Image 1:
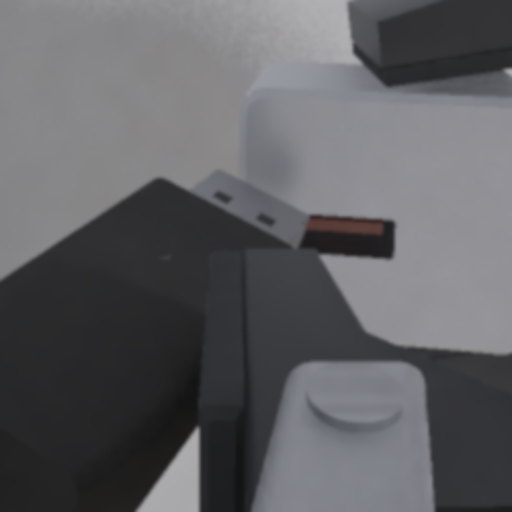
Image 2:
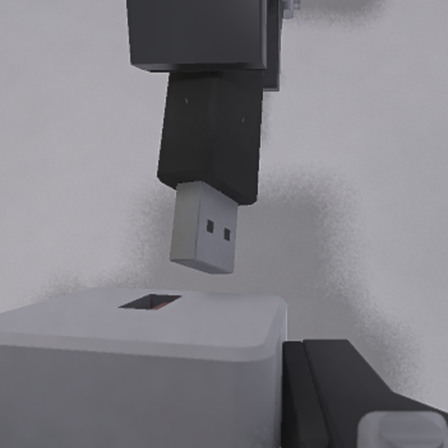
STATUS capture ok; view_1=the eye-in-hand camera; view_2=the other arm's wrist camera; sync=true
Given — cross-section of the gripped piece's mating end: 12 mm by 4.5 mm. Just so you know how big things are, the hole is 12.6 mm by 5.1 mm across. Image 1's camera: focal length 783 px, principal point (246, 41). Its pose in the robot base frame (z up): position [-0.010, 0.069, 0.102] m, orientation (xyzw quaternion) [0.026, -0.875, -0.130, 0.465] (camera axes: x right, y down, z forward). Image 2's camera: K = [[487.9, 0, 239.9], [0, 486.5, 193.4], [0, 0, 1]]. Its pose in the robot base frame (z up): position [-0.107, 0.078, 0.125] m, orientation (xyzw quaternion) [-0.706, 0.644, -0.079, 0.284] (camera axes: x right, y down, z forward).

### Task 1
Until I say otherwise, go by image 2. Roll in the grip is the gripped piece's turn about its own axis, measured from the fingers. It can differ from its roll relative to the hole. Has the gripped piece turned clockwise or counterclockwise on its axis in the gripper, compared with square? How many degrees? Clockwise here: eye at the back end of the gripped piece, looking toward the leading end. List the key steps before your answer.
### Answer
Across its leading end, its midline runs from (190, 268) to (216, 267)
Square in the fingers, that would run from (188, 267) to (217, 268)
So it's rolled about 19° clockwise
=> clockwise, 19 degrees
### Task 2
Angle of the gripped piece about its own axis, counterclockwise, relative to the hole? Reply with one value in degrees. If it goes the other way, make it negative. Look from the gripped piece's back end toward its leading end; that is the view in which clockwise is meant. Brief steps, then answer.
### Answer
Across its leading end, its midline runs from (190, 268) to (216, 267)
Matched to the hole, that would run from (188, 267) to (217, 268)
So it's rolled about 19° clockwise
=> -19
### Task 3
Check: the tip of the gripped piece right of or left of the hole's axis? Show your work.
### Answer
Leading end at (203, 268), hole at (153, 301)
Gap along the axis ≈ 3.8 mm
Pushed straight in, it lands at (202, 293)
Its miss has a component of 48.6 px right
Scale that way ≈ 7.11 px/mm
Offset = 48.6 / 7.11 = 6.8 mm
=> right
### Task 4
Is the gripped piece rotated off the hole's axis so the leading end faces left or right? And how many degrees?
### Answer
left, 3 degrees
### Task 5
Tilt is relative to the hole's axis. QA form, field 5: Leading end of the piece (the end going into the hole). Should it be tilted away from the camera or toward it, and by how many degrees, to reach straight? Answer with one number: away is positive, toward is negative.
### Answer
14°
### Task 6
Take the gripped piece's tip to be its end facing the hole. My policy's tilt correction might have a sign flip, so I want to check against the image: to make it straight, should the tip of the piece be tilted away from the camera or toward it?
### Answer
The tip should be tilted away from the camera.
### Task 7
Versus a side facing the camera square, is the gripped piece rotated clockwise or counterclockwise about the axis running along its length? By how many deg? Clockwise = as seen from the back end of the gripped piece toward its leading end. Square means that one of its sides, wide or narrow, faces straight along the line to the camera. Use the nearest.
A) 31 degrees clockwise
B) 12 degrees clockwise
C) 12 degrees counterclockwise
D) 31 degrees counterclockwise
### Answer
A
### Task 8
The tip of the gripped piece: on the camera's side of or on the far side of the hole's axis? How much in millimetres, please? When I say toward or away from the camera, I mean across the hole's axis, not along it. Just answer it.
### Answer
far side, 7.9 mm
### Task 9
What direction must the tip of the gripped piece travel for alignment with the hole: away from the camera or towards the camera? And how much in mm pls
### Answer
towards, 7.9 mm
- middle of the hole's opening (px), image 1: (341, 236)
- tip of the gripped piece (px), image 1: (257, 206)
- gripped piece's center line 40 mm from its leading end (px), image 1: (35, 418)
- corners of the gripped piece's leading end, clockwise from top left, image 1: (218, 167), (311, 214), (298, 247), (207, 199)
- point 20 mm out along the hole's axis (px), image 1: (333, 326)
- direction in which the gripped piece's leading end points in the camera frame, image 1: [0.39, -0.17, 0.91]
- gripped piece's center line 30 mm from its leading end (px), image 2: (218, 92)
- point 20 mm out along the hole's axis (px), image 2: (159, 152)
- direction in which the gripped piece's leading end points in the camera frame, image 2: [-0.06, 0.95, -0.30]
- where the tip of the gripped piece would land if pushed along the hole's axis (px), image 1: (262, 194)
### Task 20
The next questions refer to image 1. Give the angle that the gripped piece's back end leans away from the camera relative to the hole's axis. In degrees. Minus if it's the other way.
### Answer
3
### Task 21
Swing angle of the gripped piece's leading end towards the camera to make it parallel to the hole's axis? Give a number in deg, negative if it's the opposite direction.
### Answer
-3
